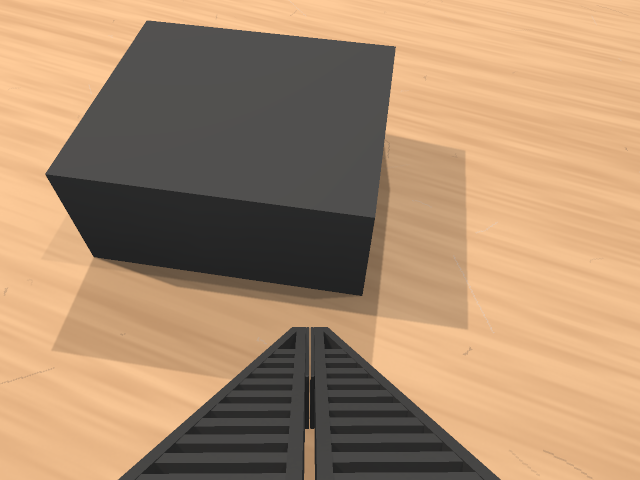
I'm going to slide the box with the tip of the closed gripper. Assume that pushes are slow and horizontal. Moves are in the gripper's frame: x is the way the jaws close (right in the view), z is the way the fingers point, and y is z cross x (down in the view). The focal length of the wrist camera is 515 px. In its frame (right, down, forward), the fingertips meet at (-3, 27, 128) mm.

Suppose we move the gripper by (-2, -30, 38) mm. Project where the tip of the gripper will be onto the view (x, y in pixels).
(302, 203)

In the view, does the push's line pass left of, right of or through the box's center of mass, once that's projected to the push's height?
Right of it

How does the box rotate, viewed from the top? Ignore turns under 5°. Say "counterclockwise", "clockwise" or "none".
counterclockwise
